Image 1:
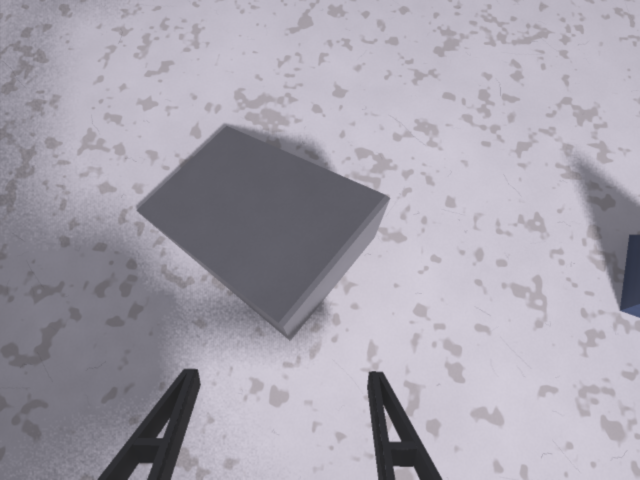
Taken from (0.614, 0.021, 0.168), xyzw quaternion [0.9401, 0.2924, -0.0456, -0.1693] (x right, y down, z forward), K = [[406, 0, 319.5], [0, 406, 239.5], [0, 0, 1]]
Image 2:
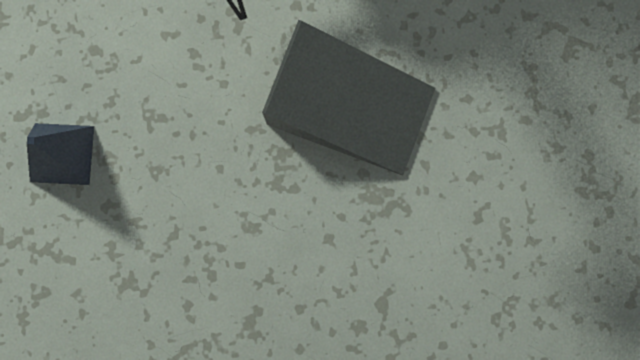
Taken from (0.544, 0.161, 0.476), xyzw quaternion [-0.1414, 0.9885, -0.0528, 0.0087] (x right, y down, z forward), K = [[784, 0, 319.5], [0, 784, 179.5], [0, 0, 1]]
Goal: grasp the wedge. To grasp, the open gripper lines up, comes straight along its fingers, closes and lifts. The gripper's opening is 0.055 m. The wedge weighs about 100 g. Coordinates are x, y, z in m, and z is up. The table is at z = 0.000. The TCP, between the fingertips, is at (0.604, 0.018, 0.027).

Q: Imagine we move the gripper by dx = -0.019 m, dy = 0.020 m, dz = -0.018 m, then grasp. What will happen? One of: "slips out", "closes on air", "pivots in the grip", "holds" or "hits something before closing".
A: slips out

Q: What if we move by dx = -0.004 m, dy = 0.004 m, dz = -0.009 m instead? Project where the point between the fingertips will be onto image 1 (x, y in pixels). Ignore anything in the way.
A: (282, 362)

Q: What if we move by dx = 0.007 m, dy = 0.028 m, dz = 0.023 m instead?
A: (353, 305)

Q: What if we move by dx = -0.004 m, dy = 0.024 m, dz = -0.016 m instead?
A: (315, 319)
